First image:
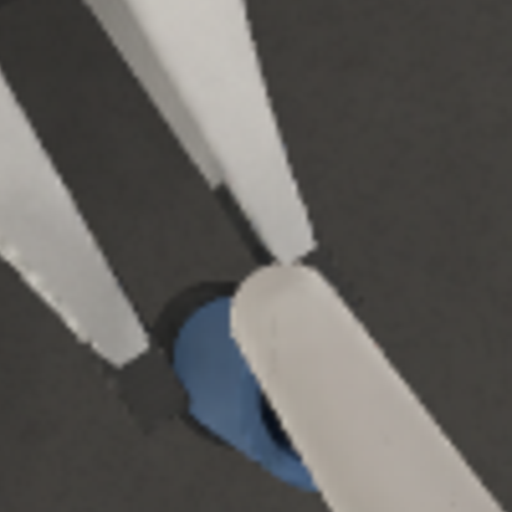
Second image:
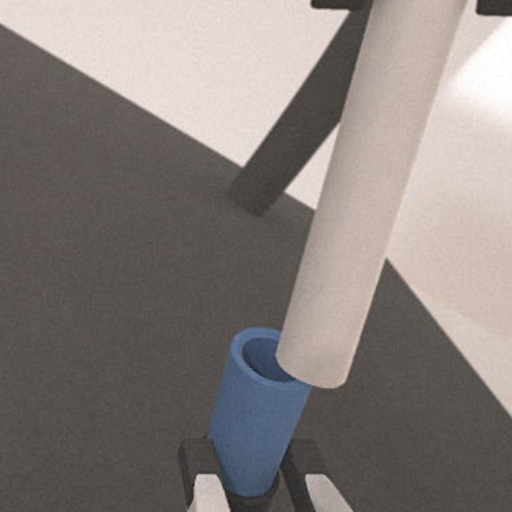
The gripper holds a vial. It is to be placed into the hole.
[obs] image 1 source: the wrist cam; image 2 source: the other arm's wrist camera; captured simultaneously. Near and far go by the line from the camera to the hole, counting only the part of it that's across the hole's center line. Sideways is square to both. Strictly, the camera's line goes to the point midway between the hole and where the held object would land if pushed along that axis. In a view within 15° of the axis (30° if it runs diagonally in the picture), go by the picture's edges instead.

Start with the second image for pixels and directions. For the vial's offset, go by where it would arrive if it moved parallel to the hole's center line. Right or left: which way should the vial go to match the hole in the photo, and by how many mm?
Left, 6.5 mm

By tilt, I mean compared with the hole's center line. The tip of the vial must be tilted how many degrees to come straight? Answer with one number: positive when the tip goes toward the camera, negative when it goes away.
-18°

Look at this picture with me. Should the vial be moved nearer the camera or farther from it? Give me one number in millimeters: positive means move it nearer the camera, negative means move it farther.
-9.5 mm

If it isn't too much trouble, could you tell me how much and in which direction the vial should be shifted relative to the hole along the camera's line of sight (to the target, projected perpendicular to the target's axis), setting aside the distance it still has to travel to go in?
9.5 mm away from the camera
